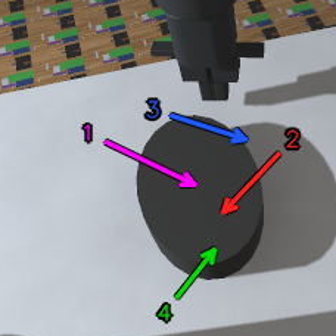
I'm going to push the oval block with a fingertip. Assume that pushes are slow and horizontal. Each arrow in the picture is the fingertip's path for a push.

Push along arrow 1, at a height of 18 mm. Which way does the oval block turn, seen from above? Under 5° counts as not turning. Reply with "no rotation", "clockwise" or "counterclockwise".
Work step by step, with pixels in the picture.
The push goes from [106, 142] to [194, 184].
In the picture, it goes mostly right.
The center of mass is at [201, 191]. Projected to the push's height, it's at [199, 186].
The push's line passes through the center of mass.
Pushing right, through the center of mass, slides it with almost no turn.
Answer: no rotation
